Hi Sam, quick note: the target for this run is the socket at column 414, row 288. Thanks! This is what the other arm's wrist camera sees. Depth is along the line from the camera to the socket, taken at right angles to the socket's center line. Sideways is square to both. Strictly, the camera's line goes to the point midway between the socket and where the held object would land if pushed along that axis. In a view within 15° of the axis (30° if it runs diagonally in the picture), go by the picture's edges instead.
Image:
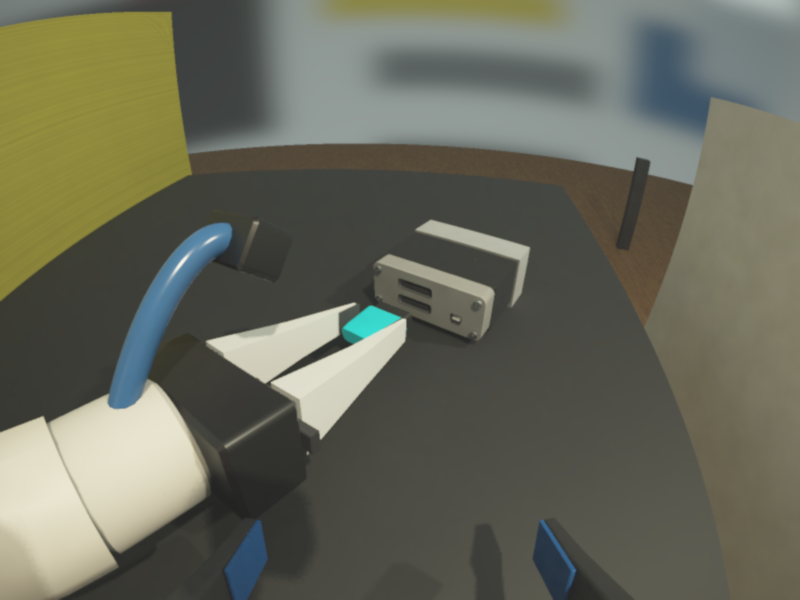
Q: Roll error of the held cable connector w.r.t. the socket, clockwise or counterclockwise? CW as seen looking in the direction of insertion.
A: counterclockwise
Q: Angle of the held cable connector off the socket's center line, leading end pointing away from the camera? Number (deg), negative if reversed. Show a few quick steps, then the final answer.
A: If it were straight, the held cable connector would be seen about 49° from end-on
It's seen about 55° from end-on
Its tail end leans 55 - 49 = 6° away from the camera, so its leading end points towards the camera
Answer: -6
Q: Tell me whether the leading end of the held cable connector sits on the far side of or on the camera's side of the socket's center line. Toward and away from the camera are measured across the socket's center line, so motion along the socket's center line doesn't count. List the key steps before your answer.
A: Leading end at (395, 310), socket at (414, 288)
Gap along the axis ≈ 24.9 mm
Pushed straight in, it lands at (414, 295)
Its miss has a component of 4.8 px away from the camera
Scale that way ≈ 0.91 px/mm
Offset = 4.8 / 0.91 = 5.3 mm
Answer: far side
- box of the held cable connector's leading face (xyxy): [380, 301, 412, 320]
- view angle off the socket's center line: 44°
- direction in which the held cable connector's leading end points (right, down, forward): [0.62, -0.51, 0.60]
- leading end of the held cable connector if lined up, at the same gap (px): (396, 303)
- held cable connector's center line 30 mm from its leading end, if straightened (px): (371, 332)
